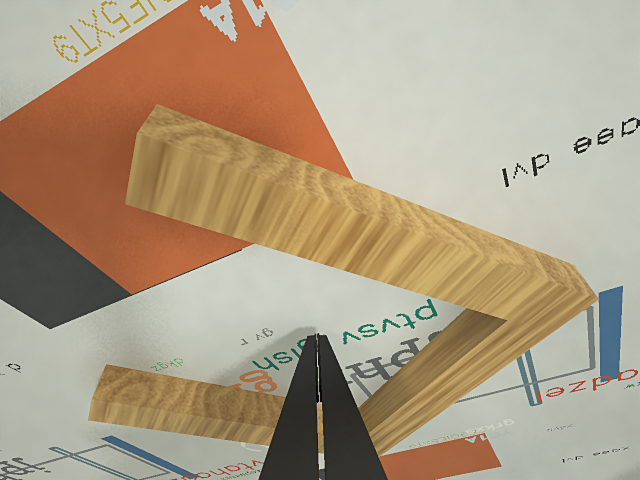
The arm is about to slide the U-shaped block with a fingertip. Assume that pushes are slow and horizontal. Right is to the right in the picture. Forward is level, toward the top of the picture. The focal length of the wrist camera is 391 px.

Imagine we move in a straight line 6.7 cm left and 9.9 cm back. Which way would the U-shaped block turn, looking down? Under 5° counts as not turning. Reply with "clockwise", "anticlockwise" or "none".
anticlockwise

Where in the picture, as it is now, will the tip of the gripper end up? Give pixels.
(188, 456)
